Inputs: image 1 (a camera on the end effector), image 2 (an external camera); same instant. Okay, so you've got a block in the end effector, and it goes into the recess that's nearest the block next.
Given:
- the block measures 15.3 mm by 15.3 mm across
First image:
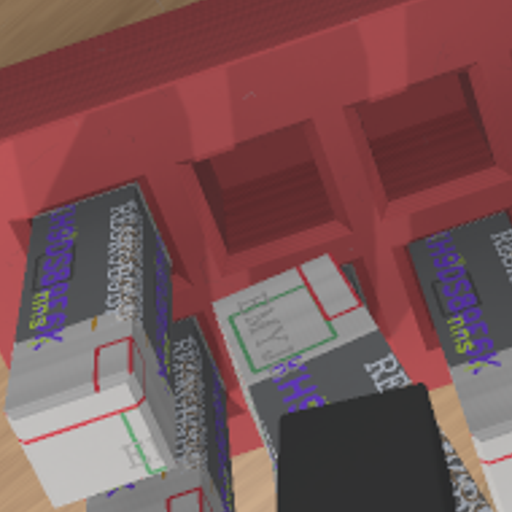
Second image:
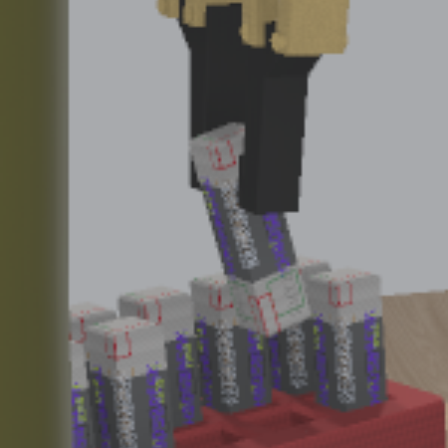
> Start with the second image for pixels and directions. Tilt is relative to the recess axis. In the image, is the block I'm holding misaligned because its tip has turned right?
Yes
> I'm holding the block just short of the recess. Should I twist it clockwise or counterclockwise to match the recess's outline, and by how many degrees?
Counterclockwise, 3 degrees.
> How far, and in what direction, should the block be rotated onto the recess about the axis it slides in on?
3 degrees counterclockwise
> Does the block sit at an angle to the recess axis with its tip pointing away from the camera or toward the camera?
Away
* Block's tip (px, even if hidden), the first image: (285, 323)
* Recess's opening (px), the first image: (266, 199)
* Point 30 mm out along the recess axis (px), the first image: (288, 336)
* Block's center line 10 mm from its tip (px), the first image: (311, 373)
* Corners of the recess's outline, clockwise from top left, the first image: (191, 170), (303, 132), (338, 226), (229, 263)
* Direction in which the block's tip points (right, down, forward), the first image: [-0.30, -0.28, 0.91]
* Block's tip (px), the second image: (275, 323)
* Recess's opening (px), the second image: (283, 416)
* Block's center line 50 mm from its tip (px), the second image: (230, 156)
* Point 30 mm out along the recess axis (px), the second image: (275, 315)
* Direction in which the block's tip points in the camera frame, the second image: [0.22, 0.86, 0.46]
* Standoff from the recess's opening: 27.6 mm
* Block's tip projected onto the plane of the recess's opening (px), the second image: (283, 416)
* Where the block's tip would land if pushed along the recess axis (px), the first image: (265, 199)
